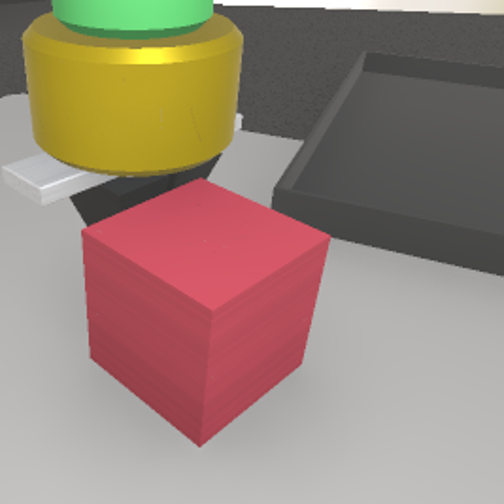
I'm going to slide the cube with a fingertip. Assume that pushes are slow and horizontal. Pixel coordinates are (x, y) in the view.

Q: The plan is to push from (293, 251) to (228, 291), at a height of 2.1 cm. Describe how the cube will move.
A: It slides along with almost no turn.
